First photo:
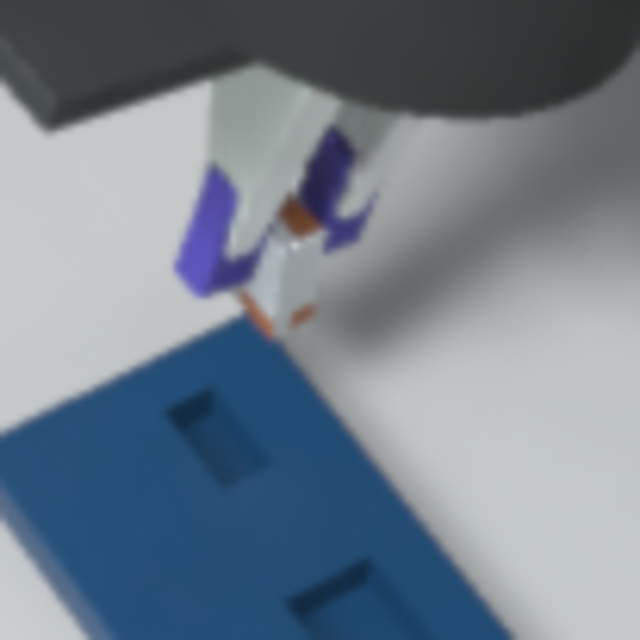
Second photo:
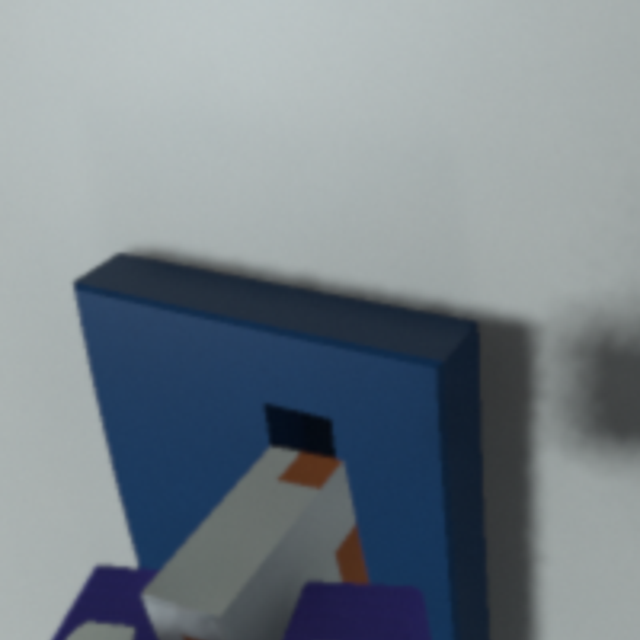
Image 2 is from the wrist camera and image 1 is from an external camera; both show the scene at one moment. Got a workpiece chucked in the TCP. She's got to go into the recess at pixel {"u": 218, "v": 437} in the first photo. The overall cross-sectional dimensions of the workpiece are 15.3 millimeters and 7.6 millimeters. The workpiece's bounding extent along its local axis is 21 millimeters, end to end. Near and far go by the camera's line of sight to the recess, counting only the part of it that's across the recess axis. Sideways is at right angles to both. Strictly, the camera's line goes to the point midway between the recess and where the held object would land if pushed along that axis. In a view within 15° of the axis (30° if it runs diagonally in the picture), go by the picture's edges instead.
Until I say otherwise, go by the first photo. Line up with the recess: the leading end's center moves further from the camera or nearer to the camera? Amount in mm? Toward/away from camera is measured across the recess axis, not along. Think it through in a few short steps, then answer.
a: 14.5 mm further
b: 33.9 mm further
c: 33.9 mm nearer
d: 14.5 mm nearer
The first photo: leading end at (261,294), recess at (218,437)
The second photo: leading end at (323,518), recess at (305,472)
Let g be the gap along the axis, d the offset away from the first photo's camera, and s the offset to the right in the first photo
s ≈ 4.9 mm
In the first photo it looks 21.3 mm out along the axis: 0.58 g + 0.82 d - 0.01 s = 21.3
In the second photo it looks 2.1 mm out along the axis: 0.74 g - 0.67 d - 0.04 s = 2.1
Solving: g = 16.3 mm, d = 14.5 mm
Answer: d

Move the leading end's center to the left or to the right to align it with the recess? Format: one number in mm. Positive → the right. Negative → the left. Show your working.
Leading end at (261,294), recess at (218,437)
Gap along the axis ≈ 16.2 mm
Pushed straight in, it lands at (256,360)
Its miss has a component of 32.8 px to the right
Scale that way ≈ 6.73 px/mm
Offset = 32.8 / 6.73 = 4.9 mm
Answer: -4.9

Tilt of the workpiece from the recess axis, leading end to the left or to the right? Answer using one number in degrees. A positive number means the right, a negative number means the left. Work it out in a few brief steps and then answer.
Leading end at (261,294)
10 mm back along its center line: (266,253)
If it were straight, that would be at (264,252)
The difference has a component of 2.2 px to the right
At about 6.92 px/mm, that's 2.2 / 6.92 = 0.3 mm
Its back end leans asin(0.3 / 10) = 2° that way, so its leading end points to the left
Answer: -2
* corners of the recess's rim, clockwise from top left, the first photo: (162,411), (213,386), (273,464), (223,490)
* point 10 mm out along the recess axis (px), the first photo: (220,398)
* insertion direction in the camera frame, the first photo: [-0.02, 0.60, 0.80]
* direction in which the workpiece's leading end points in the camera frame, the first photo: [-0.06, 0.58, 0.81]
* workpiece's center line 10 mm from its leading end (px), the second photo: (270,587)
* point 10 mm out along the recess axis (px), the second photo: (259,523)
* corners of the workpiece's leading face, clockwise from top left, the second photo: (272,444), (345,458), (372,587), (304,572)
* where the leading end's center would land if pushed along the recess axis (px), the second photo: (398,428)
